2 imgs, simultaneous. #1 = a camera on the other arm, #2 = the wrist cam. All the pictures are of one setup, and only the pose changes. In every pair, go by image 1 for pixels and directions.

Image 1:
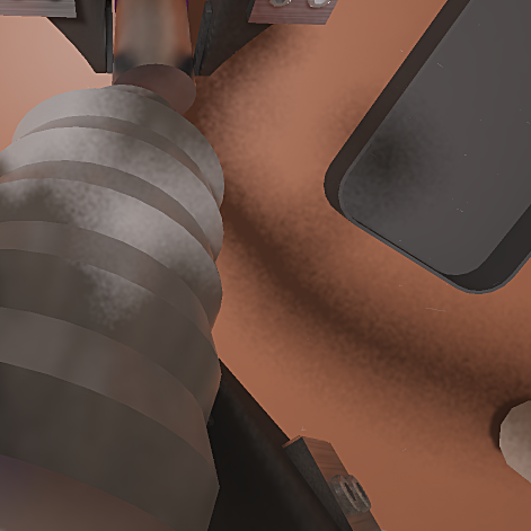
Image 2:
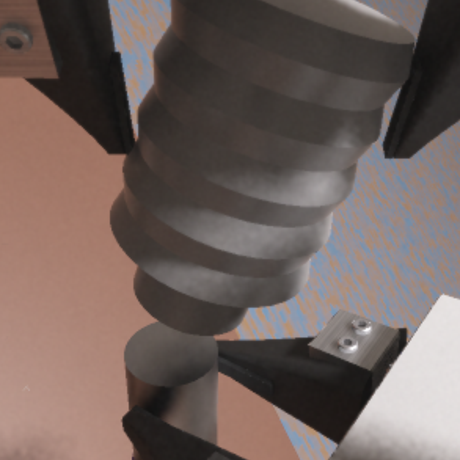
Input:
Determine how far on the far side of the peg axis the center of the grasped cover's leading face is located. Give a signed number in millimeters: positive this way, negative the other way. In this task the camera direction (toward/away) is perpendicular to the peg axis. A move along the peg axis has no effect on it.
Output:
-1.3
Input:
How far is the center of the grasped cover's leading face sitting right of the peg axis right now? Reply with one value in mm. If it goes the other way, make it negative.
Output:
-6.6
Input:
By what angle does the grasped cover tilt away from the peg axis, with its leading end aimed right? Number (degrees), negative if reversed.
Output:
10
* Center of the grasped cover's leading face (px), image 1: (128, 133)
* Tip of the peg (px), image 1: (153, 95)
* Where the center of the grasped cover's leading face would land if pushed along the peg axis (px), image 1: (129, 92)

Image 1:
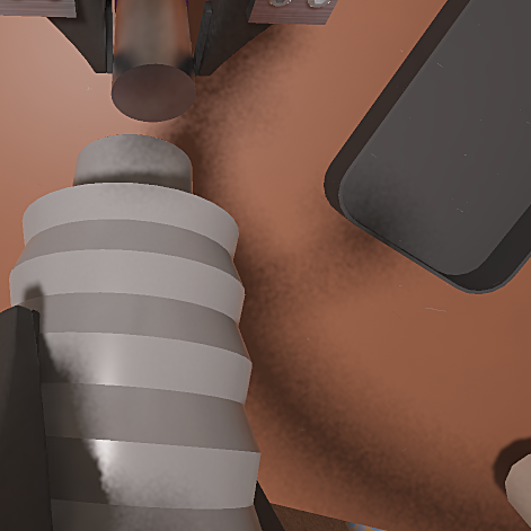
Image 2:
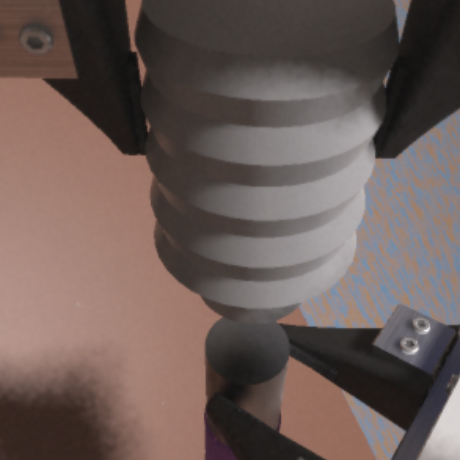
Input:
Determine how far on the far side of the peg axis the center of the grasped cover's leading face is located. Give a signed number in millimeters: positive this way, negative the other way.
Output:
2.8
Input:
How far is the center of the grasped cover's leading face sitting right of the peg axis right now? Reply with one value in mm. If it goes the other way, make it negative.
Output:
-5.3
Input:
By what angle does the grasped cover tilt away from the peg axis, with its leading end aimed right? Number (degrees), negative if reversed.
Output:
2
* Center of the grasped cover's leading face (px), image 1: (133, 167)
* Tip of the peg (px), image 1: (153, 95)
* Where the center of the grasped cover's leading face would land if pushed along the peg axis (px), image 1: (134, 102)

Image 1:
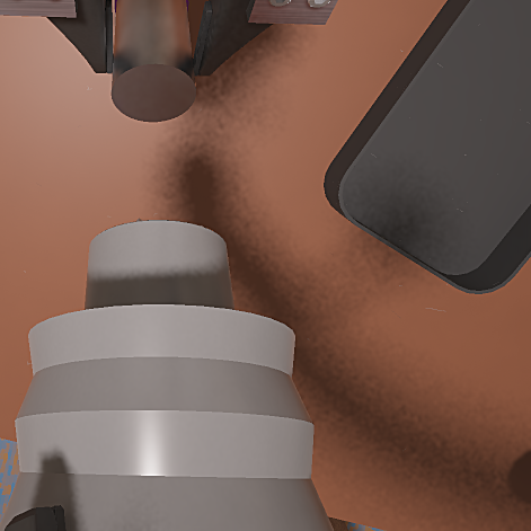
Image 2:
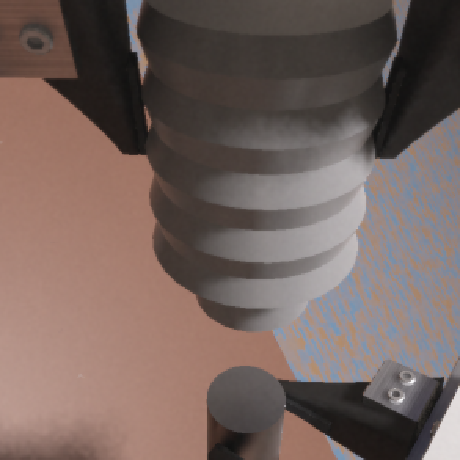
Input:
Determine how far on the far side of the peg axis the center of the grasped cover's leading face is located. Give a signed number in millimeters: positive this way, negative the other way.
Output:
0.0
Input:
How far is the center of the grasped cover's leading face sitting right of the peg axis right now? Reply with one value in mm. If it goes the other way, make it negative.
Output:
0.0
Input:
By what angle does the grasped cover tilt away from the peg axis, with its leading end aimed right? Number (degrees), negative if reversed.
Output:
0
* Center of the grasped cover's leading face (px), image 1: (157, 250)
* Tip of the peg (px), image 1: (153, 95)
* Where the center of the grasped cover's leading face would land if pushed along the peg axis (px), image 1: (153, 95)

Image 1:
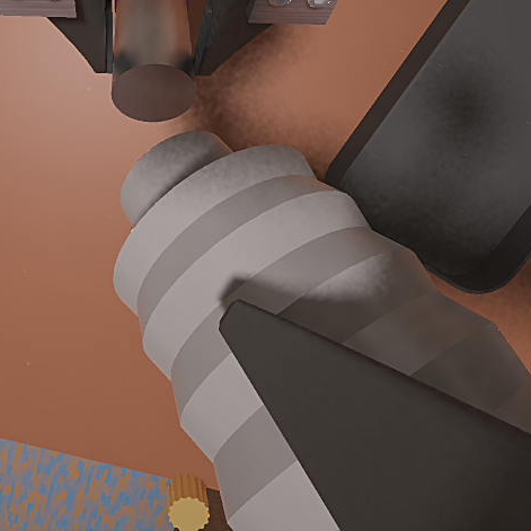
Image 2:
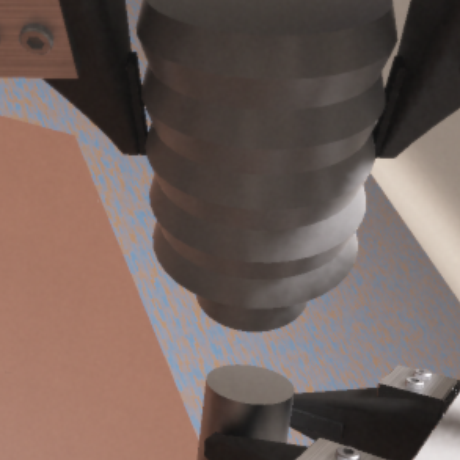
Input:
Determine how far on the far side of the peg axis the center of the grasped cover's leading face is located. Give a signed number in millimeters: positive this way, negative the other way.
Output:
1.0
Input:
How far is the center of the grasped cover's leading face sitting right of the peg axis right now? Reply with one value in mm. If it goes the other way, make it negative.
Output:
4.4
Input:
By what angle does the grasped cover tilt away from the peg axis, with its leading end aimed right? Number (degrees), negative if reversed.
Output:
-27
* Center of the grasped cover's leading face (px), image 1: (174, 178)
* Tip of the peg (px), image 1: (153, 95)
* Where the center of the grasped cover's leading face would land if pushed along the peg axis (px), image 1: (169, 96)

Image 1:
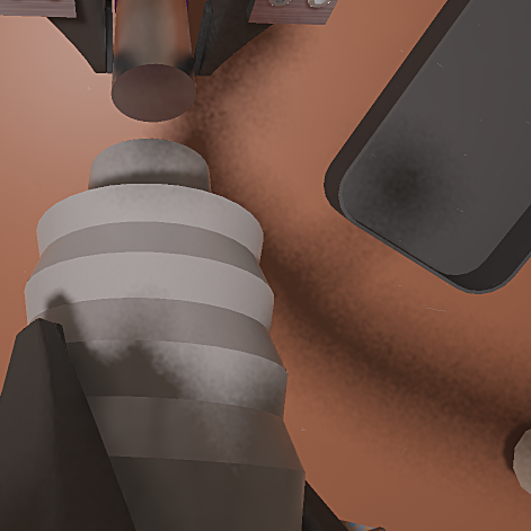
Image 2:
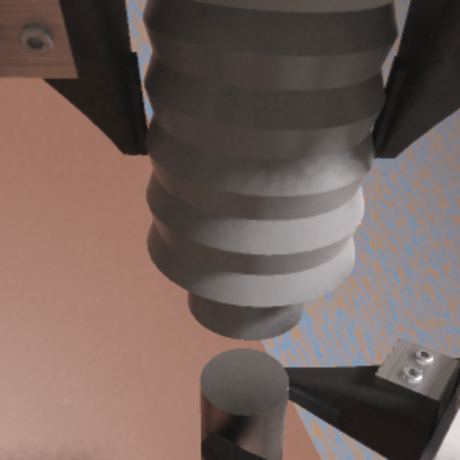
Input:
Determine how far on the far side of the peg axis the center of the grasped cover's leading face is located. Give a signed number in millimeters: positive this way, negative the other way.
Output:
1.3
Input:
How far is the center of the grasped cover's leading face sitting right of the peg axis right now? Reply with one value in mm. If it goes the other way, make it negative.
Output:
-1.5
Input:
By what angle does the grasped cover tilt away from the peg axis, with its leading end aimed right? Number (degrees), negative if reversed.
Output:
1
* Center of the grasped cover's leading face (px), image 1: (149, 174)
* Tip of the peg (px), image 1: (153, 95)
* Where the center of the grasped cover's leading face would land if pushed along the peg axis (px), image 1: (148, 98)

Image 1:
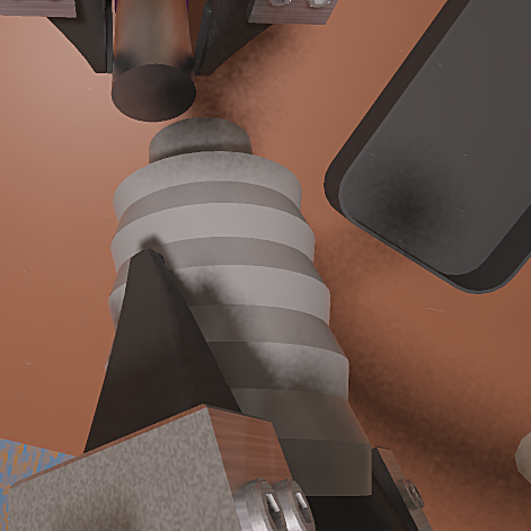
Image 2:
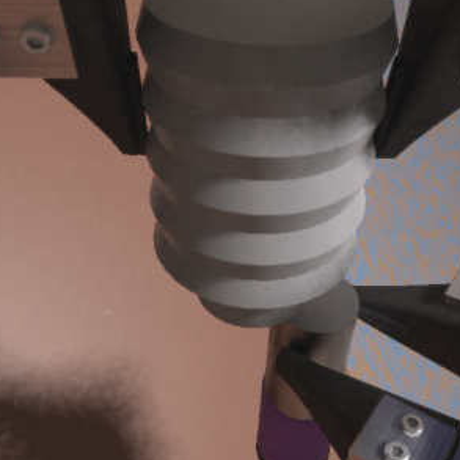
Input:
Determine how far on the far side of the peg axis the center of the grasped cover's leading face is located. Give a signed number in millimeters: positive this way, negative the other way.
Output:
13.9
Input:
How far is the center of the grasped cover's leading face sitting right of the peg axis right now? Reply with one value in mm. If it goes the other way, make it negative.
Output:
11.7
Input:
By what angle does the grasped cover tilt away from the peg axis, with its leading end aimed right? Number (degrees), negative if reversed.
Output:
0
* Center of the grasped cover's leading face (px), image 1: (198, 148)
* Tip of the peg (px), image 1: (153, 95)
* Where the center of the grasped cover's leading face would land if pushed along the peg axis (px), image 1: (196, 124)
